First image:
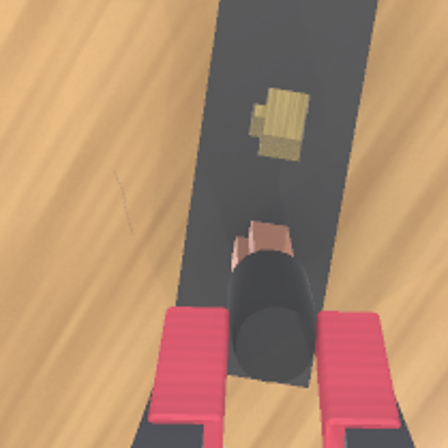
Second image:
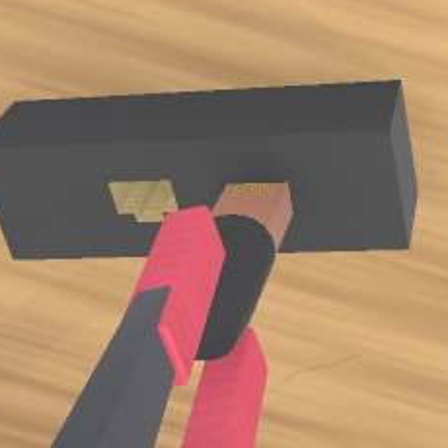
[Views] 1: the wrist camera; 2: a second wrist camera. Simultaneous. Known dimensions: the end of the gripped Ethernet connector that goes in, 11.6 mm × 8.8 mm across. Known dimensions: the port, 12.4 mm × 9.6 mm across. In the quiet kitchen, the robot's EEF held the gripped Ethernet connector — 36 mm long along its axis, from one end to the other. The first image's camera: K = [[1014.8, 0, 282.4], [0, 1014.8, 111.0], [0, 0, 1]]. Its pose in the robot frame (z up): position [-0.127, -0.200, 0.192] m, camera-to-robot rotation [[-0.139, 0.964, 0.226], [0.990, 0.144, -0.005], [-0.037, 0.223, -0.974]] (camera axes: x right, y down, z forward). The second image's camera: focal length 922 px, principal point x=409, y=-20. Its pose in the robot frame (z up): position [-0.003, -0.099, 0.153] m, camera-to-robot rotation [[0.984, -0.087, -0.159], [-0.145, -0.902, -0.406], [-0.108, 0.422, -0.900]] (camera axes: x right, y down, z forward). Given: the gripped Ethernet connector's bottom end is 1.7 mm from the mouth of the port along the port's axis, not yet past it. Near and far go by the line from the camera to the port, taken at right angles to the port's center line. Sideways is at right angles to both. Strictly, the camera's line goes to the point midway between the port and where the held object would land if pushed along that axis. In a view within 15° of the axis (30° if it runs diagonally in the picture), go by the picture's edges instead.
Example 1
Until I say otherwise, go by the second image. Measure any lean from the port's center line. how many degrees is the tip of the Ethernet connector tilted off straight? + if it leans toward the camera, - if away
-5.3°

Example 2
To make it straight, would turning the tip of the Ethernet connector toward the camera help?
Yes

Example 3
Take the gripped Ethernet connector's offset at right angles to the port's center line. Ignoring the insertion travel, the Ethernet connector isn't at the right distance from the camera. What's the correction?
Move it farther from the camera.

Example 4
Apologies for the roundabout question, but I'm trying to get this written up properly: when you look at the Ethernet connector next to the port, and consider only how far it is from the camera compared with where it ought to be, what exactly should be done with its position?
Move it farther from the camera

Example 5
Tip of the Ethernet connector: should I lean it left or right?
Left.

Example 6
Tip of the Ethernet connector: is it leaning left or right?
Right.

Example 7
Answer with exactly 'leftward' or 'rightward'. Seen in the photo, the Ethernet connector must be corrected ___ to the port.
leftward

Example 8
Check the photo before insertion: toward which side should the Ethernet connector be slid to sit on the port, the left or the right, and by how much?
The left, 19.7 mm
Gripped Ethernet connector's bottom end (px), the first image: x=263, y=252
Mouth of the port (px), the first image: x=283, y=124
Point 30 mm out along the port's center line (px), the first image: x=276, y=172
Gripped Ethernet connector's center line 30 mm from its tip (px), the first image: x=273, y=327
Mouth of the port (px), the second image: x=143, y=197
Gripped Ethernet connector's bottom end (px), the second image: x=260, y=198
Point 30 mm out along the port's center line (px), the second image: x=75, y=314
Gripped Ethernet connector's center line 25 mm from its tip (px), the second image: x=219, y=283
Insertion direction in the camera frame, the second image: [0.11, -0.42, 0.90]
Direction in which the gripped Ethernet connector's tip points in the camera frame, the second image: [0.11, -0.32, 0.94]
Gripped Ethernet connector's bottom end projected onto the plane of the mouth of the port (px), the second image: x=262, y=192
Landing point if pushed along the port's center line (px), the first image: x=264, y=249
